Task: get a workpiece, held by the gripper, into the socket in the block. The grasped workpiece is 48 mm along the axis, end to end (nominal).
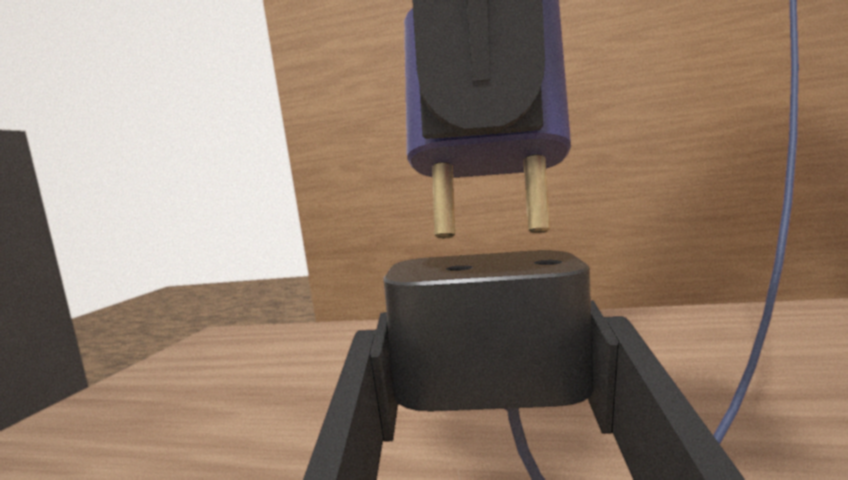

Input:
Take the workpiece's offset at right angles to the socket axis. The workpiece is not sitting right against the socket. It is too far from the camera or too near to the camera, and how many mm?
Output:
Too near to the camera, by 5.0 mm.

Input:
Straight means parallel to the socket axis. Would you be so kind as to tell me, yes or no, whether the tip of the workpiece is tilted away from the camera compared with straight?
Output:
No

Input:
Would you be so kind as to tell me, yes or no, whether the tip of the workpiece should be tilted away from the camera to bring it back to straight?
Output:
Yes

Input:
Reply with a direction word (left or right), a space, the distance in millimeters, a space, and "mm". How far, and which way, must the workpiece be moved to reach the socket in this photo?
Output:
right 2.1 mm
